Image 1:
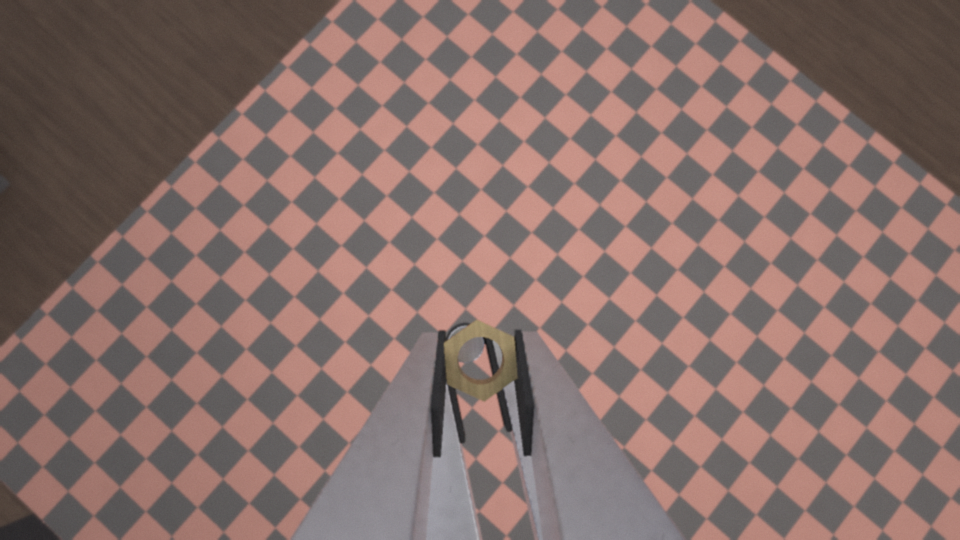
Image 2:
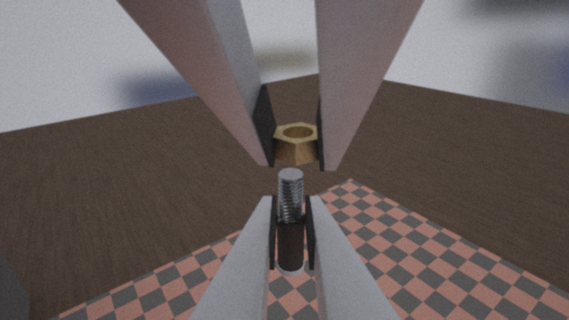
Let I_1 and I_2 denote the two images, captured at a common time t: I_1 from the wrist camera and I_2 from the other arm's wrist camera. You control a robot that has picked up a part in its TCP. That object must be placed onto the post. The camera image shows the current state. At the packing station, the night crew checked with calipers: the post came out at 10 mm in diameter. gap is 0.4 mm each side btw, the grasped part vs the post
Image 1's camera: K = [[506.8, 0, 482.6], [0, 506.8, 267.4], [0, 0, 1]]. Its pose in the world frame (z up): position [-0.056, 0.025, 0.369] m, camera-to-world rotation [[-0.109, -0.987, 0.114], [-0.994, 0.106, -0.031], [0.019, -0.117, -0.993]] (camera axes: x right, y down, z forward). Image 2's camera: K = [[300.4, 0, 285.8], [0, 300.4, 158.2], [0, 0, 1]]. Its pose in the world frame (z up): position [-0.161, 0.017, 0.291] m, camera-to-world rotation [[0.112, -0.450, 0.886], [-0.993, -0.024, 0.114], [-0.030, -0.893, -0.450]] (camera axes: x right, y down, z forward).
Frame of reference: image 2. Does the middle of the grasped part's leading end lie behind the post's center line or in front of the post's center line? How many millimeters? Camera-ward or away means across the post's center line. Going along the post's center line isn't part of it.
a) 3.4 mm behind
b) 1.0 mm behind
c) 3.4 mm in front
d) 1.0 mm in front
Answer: c

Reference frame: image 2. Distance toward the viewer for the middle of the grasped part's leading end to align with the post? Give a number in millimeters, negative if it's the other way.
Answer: -3.4

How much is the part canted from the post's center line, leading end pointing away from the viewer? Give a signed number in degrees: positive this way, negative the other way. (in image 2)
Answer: 1
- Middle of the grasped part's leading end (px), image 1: x=480, y=357
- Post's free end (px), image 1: x=465, y=344
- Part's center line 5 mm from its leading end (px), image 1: x=480, y=359
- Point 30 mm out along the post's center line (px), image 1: x=467, y=349
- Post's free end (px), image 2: x=290, y=173
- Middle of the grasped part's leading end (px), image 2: x=298, y=153
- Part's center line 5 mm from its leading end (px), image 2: x=298, y=141
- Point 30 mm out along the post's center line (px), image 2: x=290, y=96
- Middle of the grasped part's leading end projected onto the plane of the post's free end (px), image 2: x=298, y=178
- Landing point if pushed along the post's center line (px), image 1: x=478, y=355
